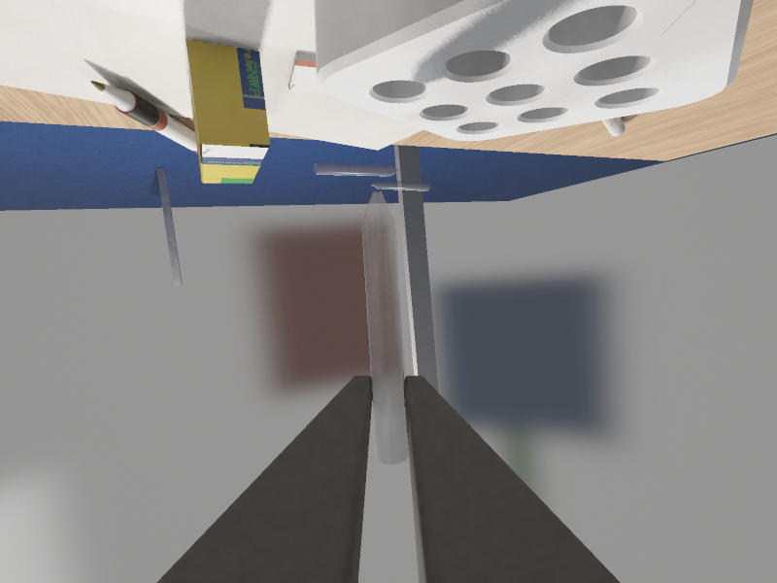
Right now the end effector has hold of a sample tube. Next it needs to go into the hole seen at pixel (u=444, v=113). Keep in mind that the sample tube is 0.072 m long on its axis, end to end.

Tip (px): [376, 192]
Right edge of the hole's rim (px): [467, 112]
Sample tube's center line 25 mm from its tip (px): [382, 287]
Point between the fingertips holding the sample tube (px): [388, 387]
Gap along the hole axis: 19.7 mm
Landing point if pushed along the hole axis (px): [376, 111]
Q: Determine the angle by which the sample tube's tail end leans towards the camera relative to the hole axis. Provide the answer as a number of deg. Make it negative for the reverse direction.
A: 5
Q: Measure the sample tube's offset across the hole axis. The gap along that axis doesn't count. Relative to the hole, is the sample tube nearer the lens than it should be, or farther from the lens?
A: Nearer
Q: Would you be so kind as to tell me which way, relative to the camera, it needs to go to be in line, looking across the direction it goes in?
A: Away from the camera
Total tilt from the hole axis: 6 deg
